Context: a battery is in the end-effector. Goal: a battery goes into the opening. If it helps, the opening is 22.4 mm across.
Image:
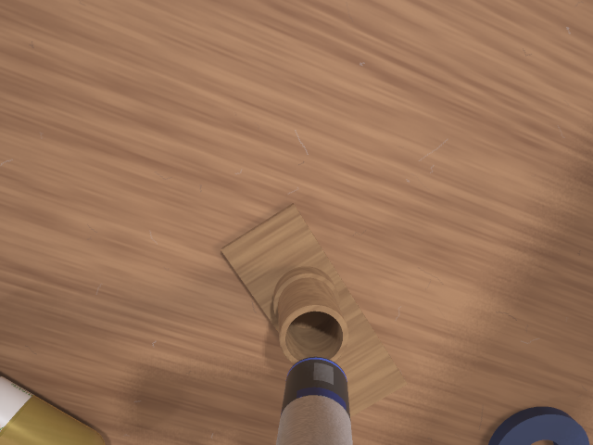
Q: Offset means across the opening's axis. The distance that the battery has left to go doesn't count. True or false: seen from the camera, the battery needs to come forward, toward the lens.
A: True
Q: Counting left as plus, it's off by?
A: 2.5 mm
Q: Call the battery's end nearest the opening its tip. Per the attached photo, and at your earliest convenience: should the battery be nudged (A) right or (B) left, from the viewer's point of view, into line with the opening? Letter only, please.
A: A
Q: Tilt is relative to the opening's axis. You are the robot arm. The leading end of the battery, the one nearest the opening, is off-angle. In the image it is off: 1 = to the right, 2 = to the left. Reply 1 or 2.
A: 1
